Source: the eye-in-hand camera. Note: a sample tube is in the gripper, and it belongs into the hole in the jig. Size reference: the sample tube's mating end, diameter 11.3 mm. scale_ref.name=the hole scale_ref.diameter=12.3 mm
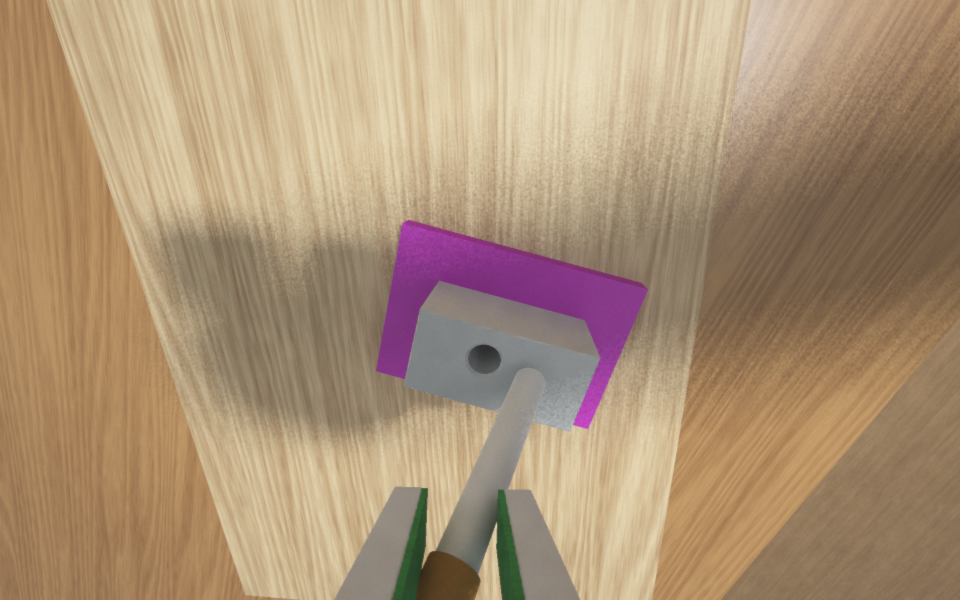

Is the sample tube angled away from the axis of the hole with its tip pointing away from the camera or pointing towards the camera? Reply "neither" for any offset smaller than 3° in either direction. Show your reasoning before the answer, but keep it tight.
If it were straight, the sample tube would be seen about 31° from end-on
It's seen about 46° from end-on
Its back end leans 46 - 31 = 15° away from the camera, so its tip points towards the camera
So: Towards
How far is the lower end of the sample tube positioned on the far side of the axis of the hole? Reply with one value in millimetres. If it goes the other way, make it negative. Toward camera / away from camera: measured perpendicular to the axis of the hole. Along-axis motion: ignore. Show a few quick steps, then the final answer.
Tip at x=531, y=378, hole at x=484, y=360
Gap along the axis ≈ 2.0 mm
Pushed straight in, it lands at x=531, y=375
Its miss has a component of 11.4 px away from the camera
Scale that way ≈ 2.39 px/mm
Offset = 11.4 / 2.39 = 4.8 mm
So: +4.8
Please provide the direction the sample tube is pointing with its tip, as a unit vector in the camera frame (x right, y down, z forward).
[0.38, -0.52, 0.77]
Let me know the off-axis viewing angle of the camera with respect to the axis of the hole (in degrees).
29°
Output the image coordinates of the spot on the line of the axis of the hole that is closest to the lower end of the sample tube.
x=483, y=363
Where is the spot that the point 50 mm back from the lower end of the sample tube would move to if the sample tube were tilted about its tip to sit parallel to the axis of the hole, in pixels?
x=537, y=485
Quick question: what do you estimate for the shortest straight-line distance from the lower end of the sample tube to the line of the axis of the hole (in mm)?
18.2 mm
